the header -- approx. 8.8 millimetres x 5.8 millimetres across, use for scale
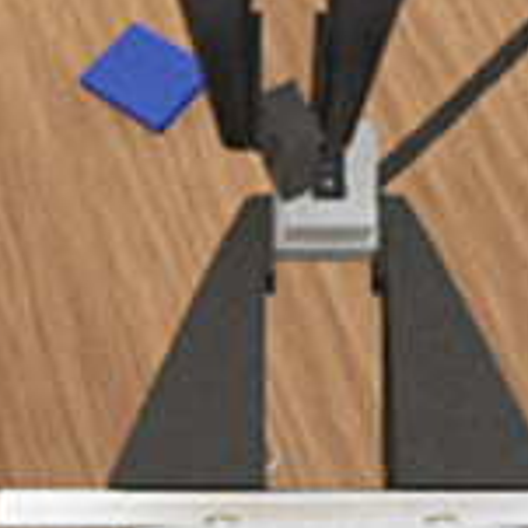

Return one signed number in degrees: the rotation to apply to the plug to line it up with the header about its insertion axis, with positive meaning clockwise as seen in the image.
26
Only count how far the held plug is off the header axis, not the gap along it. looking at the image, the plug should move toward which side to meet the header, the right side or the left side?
the right side
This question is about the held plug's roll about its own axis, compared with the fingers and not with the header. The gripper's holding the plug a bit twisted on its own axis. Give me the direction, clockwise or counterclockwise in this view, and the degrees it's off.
Counterclockwise, 26°
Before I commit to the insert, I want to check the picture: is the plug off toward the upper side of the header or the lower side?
It's off toward the lower side in the picture.
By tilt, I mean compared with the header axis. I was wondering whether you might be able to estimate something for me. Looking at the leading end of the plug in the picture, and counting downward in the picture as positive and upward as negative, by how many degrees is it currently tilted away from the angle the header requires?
+5°
